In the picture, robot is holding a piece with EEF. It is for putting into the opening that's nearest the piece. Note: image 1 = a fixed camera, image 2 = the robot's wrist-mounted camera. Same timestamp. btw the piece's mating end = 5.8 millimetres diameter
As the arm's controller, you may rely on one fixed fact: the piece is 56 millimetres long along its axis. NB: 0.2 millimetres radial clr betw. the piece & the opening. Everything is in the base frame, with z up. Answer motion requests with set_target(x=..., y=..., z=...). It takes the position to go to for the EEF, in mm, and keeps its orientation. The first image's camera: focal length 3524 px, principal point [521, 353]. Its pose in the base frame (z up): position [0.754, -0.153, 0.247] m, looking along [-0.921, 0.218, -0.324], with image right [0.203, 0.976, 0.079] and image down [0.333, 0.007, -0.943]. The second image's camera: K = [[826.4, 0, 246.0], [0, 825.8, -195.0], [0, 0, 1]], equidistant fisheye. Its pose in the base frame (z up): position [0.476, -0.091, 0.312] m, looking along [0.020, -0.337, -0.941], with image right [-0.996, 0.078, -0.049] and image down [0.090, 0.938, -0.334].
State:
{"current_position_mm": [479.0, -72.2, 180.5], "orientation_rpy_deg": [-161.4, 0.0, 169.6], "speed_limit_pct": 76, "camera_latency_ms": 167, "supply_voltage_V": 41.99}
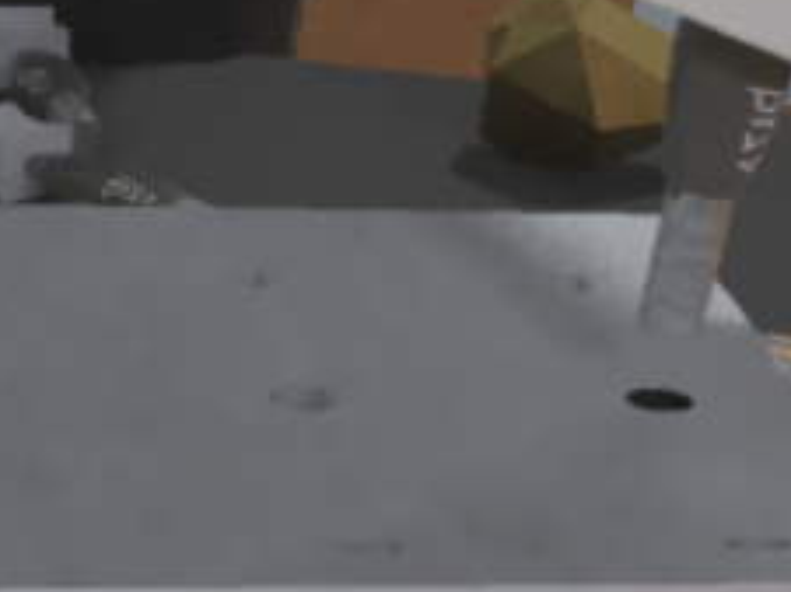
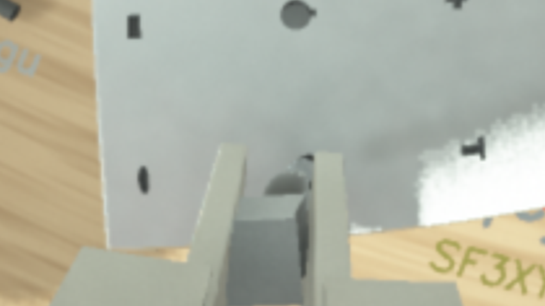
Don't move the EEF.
set_target(x=479.0, y=-72.2, z=180.5)
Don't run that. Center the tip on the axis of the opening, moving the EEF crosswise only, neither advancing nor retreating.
set_target(x=477.6, y=-72.0, z=180.5)
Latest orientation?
[-161.4, 0.0, 169.6]
